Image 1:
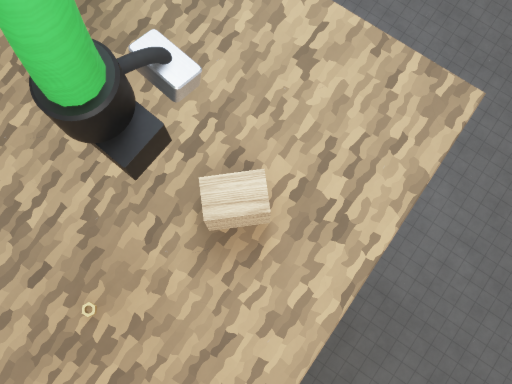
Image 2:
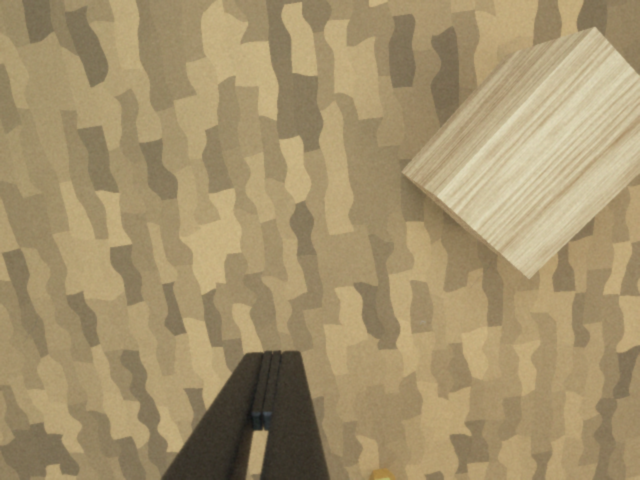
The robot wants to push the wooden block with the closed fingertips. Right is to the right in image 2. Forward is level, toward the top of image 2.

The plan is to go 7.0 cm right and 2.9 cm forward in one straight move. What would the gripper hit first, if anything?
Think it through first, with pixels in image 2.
Path of the gripper's tip: [273, 357] to [534, 257]
Height above the table: 13.1 cm to 13.1 cm
Nothing is in the way.
Answer: Nothing
